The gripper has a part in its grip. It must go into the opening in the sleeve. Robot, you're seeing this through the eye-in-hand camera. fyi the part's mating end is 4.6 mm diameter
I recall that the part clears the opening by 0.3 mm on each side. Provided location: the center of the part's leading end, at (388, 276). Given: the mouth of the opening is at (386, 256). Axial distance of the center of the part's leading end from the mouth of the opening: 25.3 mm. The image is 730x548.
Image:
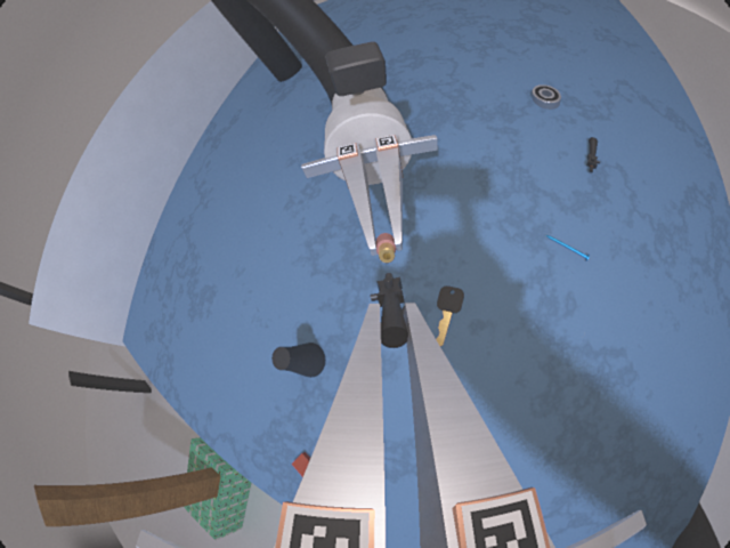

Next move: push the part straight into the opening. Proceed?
Yes. It's lined up and straight, so slide it straight in.
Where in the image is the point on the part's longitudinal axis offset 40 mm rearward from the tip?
(392, 323)
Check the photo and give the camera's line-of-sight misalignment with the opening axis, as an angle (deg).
25.6°
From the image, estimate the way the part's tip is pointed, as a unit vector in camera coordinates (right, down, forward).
[0.03, -0.49, 0.87]
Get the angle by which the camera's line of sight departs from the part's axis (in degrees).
30.0°
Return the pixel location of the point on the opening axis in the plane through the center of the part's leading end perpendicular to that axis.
(388, 276)
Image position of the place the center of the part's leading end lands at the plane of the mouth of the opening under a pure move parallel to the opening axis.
(386, 255)
